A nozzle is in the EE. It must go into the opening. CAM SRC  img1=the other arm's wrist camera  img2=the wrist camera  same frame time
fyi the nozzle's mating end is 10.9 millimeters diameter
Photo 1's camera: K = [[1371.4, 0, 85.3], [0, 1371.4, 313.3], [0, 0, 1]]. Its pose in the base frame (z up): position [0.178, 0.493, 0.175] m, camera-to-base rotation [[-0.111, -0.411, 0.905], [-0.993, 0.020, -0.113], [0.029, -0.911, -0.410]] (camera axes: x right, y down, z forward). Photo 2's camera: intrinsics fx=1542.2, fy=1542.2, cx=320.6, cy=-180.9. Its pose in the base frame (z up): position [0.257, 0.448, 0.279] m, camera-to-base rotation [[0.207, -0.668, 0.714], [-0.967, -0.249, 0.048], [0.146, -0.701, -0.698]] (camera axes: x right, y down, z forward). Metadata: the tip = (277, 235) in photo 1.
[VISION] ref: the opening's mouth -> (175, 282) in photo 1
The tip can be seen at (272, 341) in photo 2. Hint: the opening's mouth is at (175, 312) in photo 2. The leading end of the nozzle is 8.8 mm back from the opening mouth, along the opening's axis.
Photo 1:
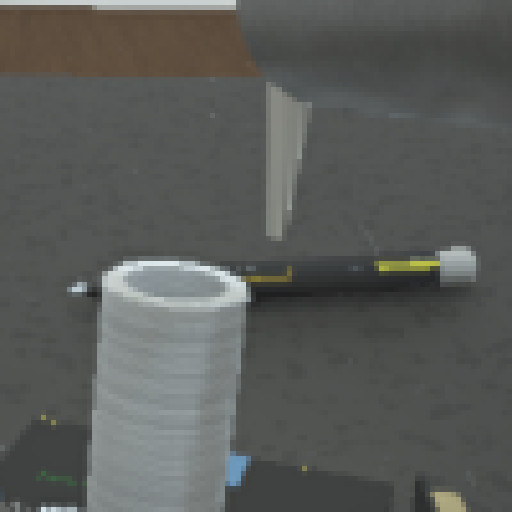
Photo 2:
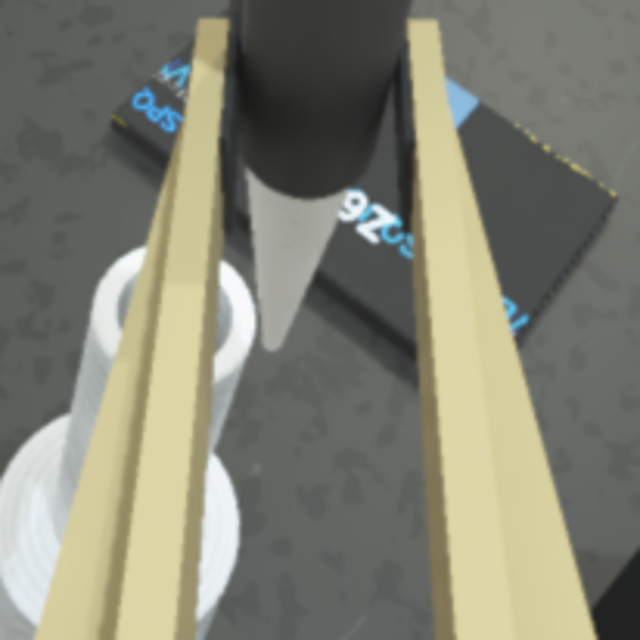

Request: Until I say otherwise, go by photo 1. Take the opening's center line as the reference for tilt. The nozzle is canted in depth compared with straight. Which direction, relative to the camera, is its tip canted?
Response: Away from the camera
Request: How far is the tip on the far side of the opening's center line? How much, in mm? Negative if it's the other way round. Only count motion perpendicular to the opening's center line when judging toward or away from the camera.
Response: -2.3
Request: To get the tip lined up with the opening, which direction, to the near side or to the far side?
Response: far side
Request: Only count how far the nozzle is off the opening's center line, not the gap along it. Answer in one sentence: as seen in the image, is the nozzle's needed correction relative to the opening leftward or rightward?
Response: Its needed correction is leftward.
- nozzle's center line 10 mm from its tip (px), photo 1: (283, 166)
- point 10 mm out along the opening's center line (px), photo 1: (182, 211)
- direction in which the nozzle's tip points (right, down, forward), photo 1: [-0.01, 0.84, 0.54]
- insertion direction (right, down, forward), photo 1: [-0.07, 0.94, 0.33]
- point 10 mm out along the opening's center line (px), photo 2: (187, 267)
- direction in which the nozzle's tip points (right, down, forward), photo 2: [-0.08, 0.61, 0.79]
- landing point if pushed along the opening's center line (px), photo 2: (258, 379)
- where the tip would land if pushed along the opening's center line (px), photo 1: (269, 297)
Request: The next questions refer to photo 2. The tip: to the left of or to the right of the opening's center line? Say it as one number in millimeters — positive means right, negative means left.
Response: 12.0
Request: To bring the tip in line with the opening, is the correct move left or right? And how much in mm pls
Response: 12.0 mm left
